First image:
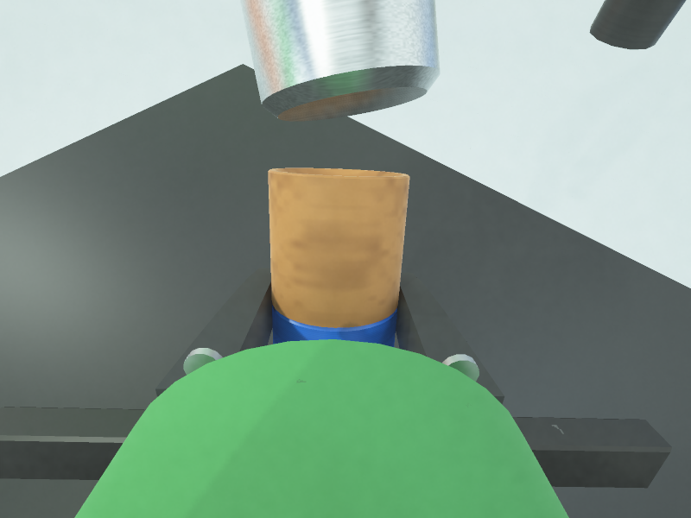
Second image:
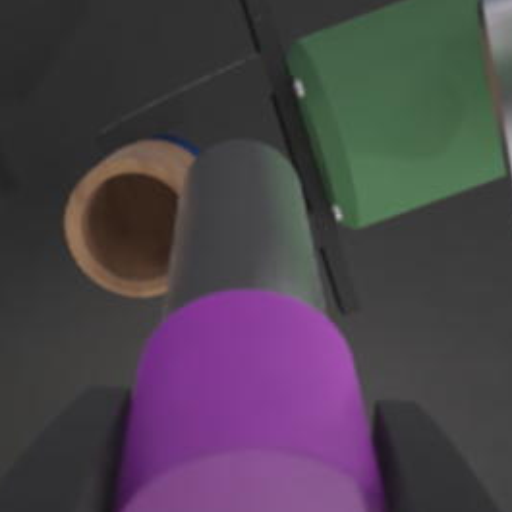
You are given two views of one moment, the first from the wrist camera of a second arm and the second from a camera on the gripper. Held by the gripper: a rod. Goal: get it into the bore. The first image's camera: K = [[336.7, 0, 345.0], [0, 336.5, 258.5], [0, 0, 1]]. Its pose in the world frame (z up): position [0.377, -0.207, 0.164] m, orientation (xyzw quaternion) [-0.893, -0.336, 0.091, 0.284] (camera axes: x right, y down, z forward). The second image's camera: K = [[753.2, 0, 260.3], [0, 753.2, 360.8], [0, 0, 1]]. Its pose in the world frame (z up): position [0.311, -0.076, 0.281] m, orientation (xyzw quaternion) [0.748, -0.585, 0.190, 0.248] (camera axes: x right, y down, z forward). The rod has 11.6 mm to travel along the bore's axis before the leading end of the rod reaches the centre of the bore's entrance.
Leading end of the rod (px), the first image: (351, 106)
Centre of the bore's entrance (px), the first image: (339, 171)
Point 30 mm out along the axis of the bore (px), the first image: (343, 34)
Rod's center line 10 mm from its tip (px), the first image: (341, 35)
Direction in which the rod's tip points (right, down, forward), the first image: [0.15, 0.95, 0.28]
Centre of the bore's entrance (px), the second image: (135, 230)
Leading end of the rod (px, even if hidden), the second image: (241, 196)
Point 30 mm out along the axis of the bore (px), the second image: (111, 264)
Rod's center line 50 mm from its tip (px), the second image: (244, 306)
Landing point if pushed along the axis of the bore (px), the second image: (242, 186)
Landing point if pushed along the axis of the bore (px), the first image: (348, 181)

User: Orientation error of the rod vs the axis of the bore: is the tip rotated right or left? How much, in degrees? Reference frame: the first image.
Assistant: Right, 11.1°

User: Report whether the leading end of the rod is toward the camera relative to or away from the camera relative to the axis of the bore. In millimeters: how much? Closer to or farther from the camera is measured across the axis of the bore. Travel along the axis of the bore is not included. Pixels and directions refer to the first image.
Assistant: Toward, 29.1 mm

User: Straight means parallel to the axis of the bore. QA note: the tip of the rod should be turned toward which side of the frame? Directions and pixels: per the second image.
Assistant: Right

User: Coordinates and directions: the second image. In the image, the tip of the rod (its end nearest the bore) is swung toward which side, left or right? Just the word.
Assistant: left
